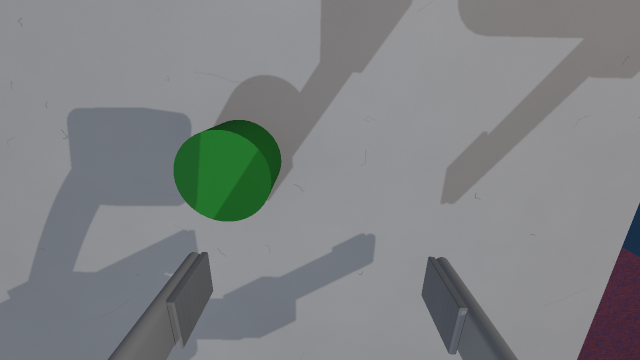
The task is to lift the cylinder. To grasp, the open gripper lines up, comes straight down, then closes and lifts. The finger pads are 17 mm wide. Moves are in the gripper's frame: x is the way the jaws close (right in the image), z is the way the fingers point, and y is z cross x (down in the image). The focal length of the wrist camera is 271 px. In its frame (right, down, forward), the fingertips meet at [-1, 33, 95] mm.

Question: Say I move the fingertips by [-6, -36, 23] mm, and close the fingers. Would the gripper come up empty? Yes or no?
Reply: Yes
